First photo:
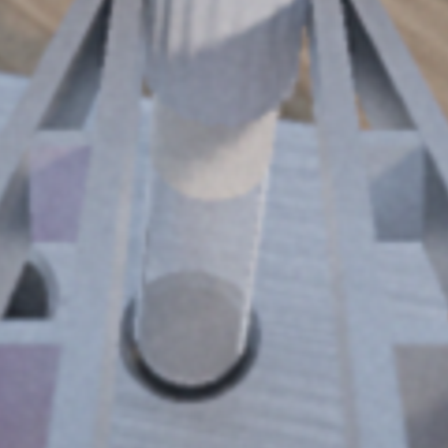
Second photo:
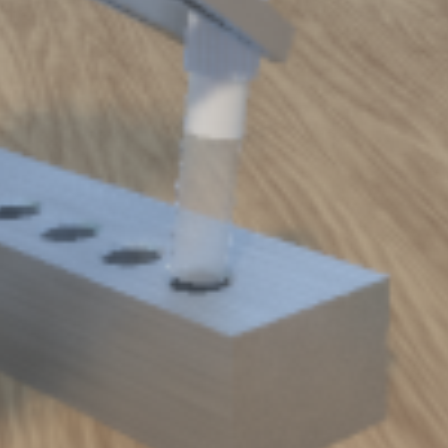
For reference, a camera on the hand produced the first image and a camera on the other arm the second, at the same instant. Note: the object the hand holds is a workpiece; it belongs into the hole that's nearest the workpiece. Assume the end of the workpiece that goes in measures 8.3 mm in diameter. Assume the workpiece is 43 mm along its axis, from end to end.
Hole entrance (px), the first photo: (189, 335)
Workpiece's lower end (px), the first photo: (189, 339)
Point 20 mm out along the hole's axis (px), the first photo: (185, 187)
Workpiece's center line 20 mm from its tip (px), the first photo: (208, 161)
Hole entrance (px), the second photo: (199, 279)
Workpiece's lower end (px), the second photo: (196, 276)
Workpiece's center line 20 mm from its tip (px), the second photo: (212, 140)
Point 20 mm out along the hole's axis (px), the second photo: (196, 144)
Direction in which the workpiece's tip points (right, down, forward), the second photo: [-0.12, 0.93, 0.35]
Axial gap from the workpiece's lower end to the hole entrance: 0.7 mm
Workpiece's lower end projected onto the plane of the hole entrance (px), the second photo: (196, 280)
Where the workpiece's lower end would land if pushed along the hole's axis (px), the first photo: (189, 344)

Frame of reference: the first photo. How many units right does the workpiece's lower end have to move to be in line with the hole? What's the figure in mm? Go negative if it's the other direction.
0.0

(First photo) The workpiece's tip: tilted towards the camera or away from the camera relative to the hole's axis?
Towards

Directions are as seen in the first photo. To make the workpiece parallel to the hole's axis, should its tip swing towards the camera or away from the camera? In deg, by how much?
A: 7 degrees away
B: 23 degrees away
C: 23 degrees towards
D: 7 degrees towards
A

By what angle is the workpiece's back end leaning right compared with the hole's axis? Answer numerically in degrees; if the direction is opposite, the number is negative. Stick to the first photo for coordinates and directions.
+5

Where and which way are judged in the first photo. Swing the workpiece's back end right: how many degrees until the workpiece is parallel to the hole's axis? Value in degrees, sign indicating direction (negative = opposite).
-5

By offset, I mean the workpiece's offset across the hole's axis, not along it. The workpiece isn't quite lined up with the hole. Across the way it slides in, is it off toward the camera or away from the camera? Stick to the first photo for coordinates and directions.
toward

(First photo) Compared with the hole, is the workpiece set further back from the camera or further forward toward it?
Further forward

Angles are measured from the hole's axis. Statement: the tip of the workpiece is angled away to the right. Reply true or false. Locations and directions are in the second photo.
false

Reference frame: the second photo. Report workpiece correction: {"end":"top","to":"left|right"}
{"end":"top","to":"left"}
